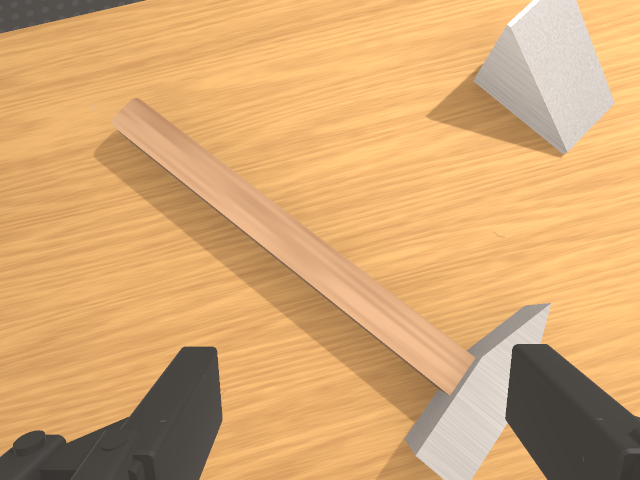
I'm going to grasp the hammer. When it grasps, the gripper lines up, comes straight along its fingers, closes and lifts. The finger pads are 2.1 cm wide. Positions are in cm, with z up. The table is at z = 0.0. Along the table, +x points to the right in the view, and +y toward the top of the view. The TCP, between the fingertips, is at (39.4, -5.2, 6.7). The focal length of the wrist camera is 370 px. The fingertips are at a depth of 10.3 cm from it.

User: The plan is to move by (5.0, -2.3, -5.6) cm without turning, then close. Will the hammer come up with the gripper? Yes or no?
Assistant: Yes

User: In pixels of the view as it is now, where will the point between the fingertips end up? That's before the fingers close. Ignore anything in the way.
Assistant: (473, 422)

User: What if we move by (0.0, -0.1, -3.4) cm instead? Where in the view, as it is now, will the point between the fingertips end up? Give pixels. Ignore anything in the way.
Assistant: (354, 373)

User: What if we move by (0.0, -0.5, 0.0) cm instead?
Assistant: (363, 402)

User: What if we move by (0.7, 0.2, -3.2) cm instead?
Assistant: (373, 364)

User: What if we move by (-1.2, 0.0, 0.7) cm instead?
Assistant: (318, 388)
